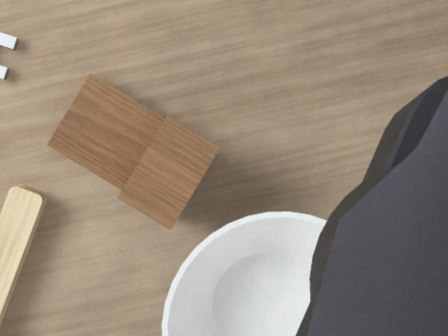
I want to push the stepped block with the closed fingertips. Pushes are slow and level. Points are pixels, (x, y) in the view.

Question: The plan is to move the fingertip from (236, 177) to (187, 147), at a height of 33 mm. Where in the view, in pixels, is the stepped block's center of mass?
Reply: (148, 158)

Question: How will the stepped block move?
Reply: It slides, and turns counterclockwise by about 20° (seen from above).
